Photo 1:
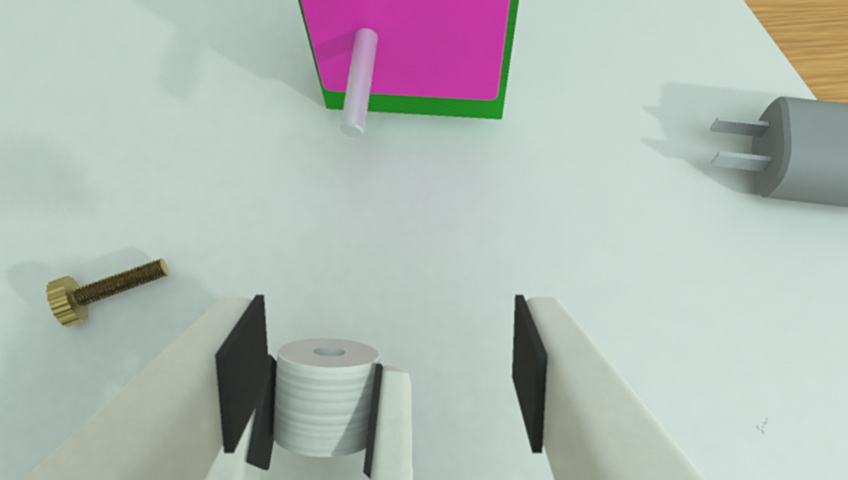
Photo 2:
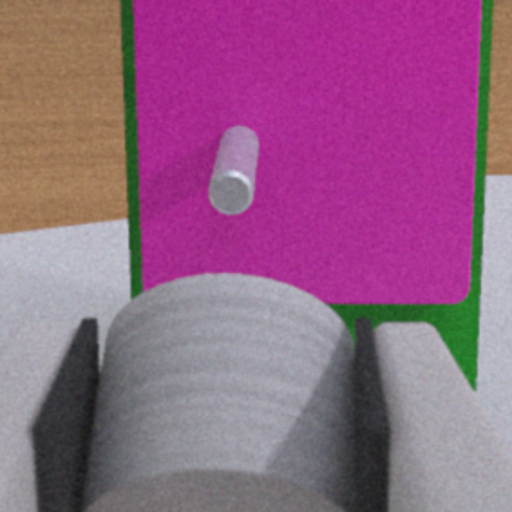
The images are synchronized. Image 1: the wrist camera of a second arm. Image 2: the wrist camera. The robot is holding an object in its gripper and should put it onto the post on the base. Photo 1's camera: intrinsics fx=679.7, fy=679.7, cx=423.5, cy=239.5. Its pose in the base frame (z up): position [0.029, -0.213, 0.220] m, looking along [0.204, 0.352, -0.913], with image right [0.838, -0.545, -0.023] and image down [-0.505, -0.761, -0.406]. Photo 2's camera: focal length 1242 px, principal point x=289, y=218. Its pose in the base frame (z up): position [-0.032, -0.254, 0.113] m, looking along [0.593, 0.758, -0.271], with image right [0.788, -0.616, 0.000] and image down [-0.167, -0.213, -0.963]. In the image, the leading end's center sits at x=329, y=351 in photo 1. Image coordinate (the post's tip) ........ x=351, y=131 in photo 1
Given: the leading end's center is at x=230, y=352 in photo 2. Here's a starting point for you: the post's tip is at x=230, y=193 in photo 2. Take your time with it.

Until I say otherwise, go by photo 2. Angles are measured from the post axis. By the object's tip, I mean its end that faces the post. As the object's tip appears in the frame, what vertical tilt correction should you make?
Tip tilted down
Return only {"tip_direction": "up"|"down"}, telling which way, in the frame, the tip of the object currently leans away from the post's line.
{"tip_direction": "up"}
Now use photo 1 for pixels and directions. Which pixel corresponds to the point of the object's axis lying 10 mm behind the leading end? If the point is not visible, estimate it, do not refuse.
x=326, y=394
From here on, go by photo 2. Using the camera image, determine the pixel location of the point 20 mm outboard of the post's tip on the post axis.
x=223, y=235
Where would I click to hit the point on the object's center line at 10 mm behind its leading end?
x=224, y=445
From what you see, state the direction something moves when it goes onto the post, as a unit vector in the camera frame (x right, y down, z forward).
[0.00, -0.27, 0.96]
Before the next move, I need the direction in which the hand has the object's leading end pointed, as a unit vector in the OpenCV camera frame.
[0.01, -0.72, 0.69]
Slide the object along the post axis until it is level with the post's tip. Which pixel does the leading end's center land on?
x=249, y=193
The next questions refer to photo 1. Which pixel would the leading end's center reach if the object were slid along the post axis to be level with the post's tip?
x=361, y=132
